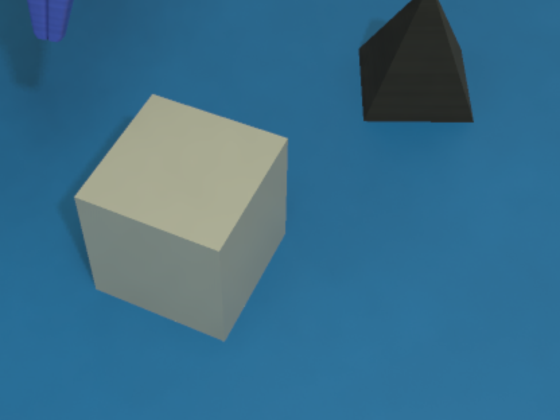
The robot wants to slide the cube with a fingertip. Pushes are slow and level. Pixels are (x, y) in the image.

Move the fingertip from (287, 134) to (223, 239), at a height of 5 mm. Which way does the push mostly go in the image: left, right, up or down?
down

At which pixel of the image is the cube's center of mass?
(188, 216)

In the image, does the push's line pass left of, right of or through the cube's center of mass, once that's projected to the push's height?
Right of it

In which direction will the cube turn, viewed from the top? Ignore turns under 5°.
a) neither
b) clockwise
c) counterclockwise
b
